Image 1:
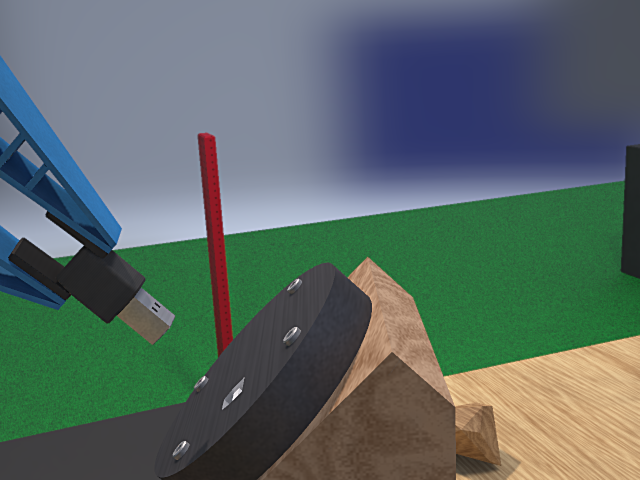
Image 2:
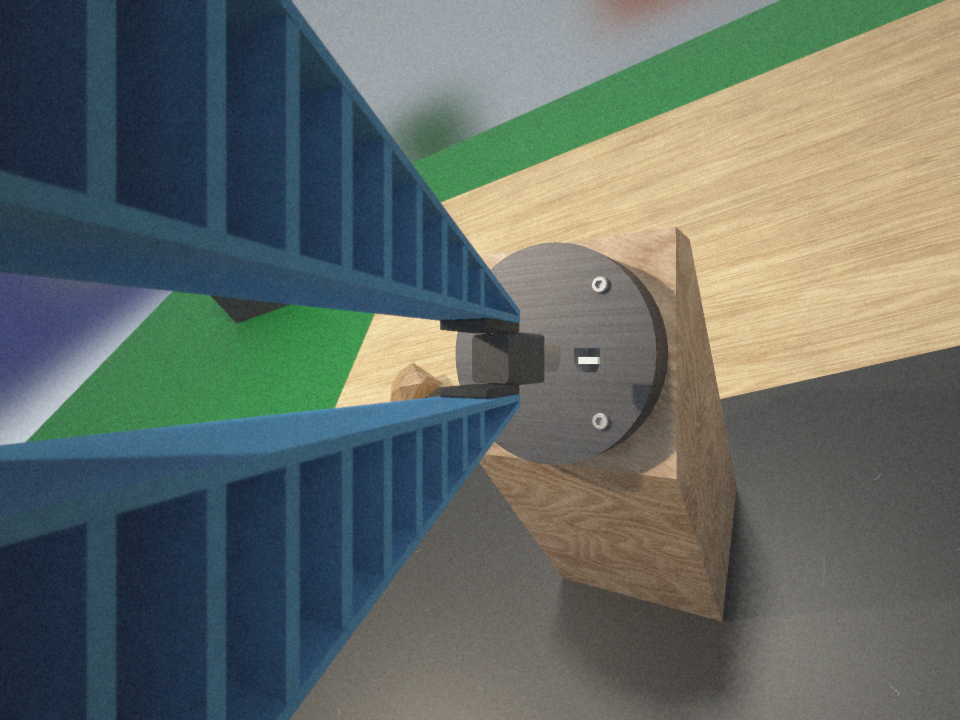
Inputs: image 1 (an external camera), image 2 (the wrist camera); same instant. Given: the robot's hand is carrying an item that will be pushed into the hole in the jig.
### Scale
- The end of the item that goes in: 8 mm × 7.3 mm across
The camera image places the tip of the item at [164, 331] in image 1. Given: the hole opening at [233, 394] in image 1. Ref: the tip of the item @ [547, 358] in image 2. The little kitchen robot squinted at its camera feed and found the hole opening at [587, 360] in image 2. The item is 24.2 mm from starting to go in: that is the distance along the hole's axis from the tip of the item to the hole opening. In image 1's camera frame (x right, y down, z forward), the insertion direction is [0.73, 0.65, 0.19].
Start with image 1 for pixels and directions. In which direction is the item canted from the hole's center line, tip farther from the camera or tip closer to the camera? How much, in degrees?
0 degrees
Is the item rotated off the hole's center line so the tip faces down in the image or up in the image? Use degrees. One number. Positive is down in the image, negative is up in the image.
0
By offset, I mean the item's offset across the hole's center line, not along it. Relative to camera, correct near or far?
Near
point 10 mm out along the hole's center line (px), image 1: [203, 370]
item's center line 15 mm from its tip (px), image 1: [118, 293]
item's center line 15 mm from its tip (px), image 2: [520, 358]
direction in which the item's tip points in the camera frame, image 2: [0.57, 0.00, 0.82]
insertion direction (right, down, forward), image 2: [0.57, 0.00, 0.82]
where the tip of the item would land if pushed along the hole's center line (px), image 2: [582, 358]
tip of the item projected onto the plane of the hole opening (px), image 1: [235, 390]
